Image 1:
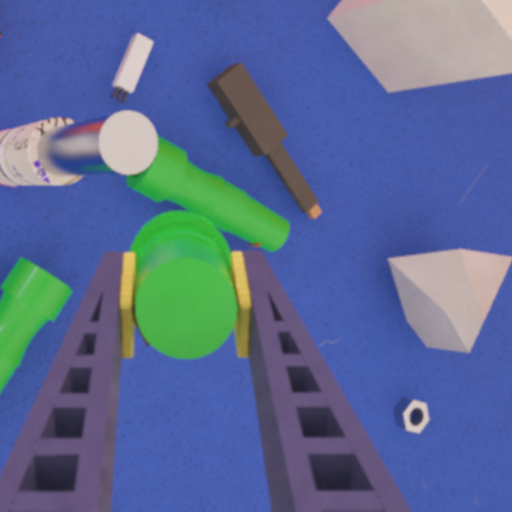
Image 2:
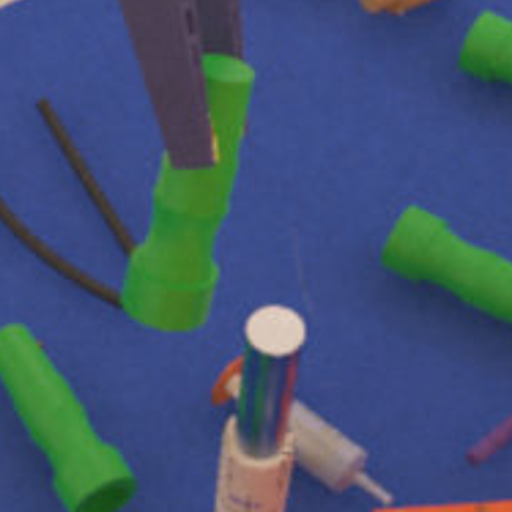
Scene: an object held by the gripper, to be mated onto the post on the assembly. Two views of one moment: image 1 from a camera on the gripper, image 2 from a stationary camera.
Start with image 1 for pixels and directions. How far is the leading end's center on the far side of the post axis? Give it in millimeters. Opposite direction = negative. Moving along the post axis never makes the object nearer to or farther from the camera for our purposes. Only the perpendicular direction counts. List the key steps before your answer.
Image 1: leading end at (178,259), post at (128,142)
Image 2: leading end at (164,307), post at (275,330)
Let g be the gap along the axis, d the offset away from image 1's camera, and s the offset downward in image 1
s ≈ 31.6 mm
In image 1 it looks 9.5 mm out along the axis: 0.38 g + 0.91 d - 0.18 s = 9.5
In image 2 it looks 1.9 mm out along the axis: 0.57 g - 0.77 d + 0.28 s = 1.9
Solving: g = 6.6 mm, d = 13.9 mm
=> 13.9
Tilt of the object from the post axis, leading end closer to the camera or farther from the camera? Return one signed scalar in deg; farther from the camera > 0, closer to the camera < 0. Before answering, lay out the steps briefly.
Leading end at (178,259)
50 mm back along its center line: (182,284)
If it were straight, that would be at (279,279)
The difference has a component of 85.4 px closer to the camera
At about 4.06 px/mm, that's 85.4 / 4.06 = 21.0 mm
Its back end leans asin(21.0 / 50) = 25° that way, so its leading end points farther from the camera
=> 25
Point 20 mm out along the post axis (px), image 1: (158,138)
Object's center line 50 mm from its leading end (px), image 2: (200,163)
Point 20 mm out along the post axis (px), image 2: (281,292)
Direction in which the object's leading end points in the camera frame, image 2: [-0.18, 0.82, 0.54]
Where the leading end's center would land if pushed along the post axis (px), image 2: (163,319)
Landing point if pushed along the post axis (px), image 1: (168,257)
